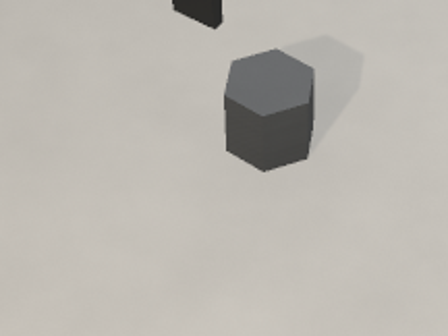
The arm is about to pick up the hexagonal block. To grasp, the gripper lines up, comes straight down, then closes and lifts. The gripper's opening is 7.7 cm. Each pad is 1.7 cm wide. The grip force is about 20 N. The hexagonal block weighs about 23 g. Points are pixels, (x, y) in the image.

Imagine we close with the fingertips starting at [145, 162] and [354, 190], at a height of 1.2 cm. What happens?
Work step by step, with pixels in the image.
Way in: clear.
Between the pads: nothing. They close 0.5 cm to the side of it.
Answer: The fingers miss it, and close on air.
